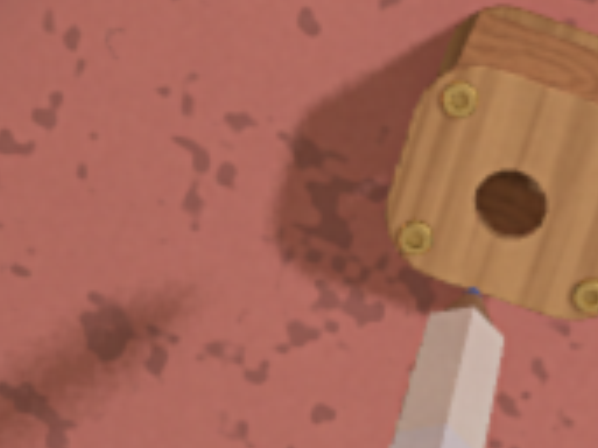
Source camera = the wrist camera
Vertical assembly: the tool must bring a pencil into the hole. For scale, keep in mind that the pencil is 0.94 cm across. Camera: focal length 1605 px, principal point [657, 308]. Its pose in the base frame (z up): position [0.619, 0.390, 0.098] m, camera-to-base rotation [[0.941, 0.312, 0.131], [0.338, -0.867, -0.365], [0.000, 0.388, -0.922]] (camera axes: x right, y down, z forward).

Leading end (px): [473, 290]
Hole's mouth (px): [510, 205]
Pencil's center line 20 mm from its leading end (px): [454, 371]
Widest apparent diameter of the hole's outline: 75 px
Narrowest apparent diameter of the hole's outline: 69 px
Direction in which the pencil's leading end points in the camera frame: [-0.01, -0.42, 0.91]
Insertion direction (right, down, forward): [0.00, -0.39, 0.92]
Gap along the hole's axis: 44.4 mm
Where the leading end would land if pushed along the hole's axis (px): [507, 170]
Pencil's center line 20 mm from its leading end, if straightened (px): [453, 364]
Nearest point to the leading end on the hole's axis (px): [477, 332]
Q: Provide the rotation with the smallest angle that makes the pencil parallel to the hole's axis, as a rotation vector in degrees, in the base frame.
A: [-2, -1, 0]
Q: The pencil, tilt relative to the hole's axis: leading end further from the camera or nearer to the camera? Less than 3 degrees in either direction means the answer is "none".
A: none
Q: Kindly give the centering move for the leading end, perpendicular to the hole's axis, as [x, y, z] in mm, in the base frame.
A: [2.0, -4.8, 0.0]
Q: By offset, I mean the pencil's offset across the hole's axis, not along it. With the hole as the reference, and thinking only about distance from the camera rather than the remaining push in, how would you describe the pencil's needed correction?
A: Further from the camera
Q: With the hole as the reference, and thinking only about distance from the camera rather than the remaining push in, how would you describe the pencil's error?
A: Closer to the camera than the target
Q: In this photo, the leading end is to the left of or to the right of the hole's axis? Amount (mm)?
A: 1.7 mm left
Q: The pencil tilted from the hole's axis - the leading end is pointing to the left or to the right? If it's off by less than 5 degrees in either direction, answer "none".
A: none
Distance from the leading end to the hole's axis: 5.2 mm
